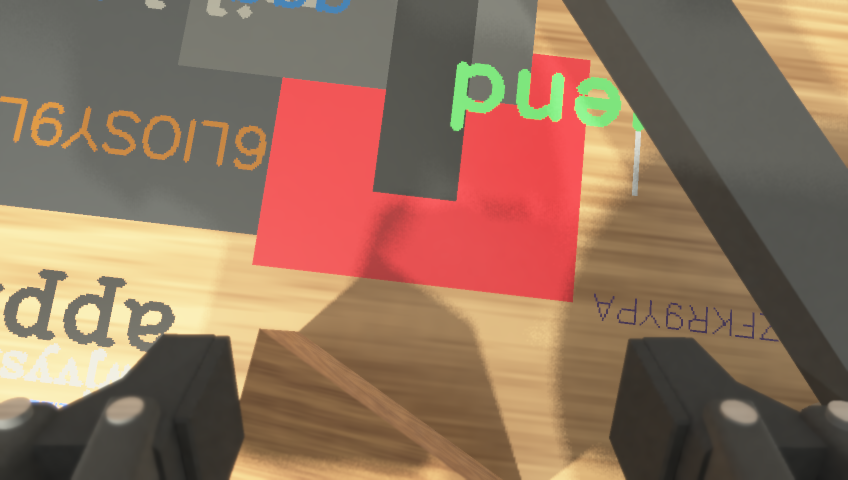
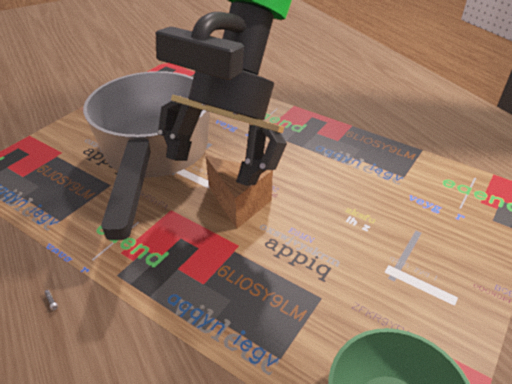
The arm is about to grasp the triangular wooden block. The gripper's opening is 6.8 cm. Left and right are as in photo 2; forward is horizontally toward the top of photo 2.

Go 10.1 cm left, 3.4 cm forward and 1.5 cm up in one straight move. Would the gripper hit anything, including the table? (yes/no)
yes
